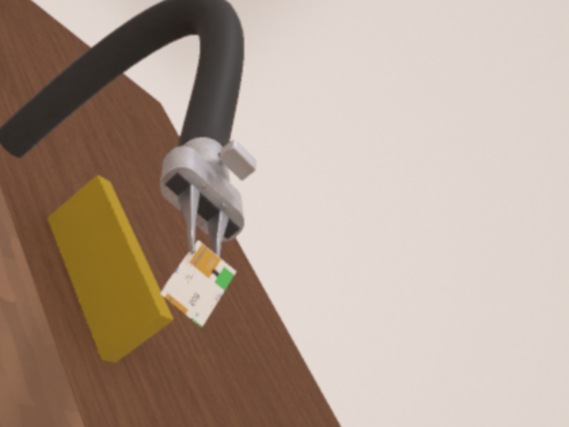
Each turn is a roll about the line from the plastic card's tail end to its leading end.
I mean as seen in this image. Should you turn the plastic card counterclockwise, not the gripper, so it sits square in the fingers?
no
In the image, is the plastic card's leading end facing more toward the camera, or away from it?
toward
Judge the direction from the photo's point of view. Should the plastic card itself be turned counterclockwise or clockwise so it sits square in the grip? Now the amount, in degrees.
13° clockwise
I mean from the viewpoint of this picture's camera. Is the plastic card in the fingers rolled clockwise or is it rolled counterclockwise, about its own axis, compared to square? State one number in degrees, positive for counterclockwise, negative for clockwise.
13
